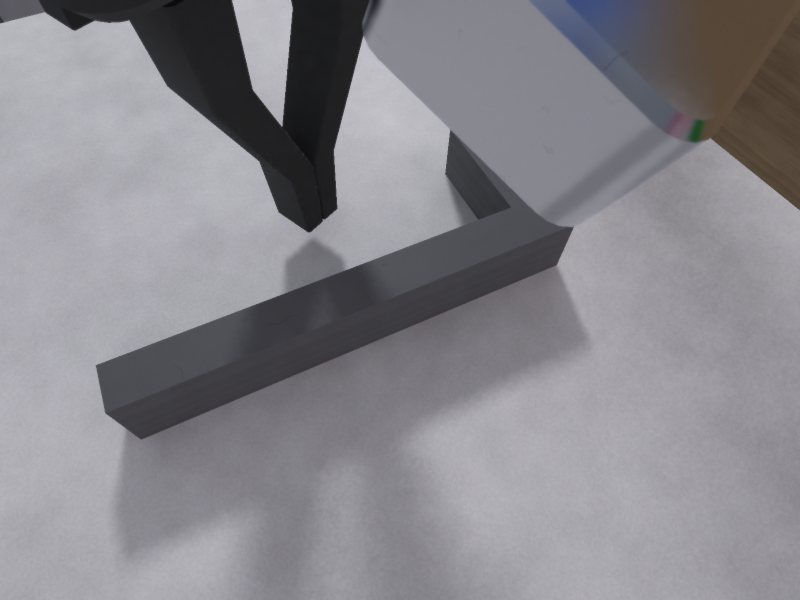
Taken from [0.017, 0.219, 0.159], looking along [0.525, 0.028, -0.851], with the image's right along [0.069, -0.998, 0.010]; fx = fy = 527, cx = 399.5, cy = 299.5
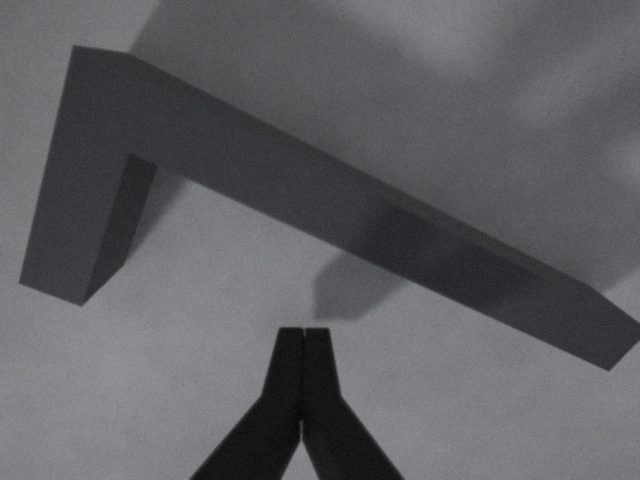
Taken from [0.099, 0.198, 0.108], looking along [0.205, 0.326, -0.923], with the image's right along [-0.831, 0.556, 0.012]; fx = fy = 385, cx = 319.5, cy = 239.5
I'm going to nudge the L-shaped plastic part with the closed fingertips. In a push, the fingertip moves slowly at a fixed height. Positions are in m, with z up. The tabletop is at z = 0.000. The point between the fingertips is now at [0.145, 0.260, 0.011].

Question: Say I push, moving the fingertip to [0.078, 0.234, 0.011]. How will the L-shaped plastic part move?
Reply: It slides, and turns counterclockwise by about 25° (seen from above).

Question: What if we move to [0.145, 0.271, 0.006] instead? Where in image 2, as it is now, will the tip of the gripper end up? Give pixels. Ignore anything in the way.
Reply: [322, 360]

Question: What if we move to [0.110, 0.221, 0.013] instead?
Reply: [331, 187]

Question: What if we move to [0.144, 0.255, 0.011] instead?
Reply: [295, 335]

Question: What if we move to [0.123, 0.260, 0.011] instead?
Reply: [364, 315]
